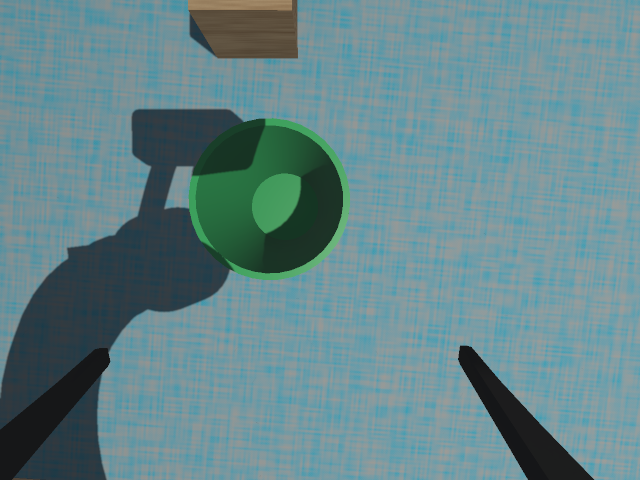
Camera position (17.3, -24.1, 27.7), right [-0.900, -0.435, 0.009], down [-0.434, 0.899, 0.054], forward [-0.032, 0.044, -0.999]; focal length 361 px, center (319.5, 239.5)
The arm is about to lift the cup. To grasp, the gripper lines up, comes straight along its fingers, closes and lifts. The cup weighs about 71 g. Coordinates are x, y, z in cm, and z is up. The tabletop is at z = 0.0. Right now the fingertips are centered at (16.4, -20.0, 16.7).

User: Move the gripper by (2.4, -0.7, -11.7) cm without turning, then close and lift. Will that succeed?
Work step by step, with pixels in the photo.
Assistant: Open fingertips: (184, 259) and (356, 259)
Their height above the table: 5.1 cm
Way in: clear.
The fingers overlap it by 2.5 cm from their tips.
They only catch its edge, so the first finger pushes it aside.
Answer: No
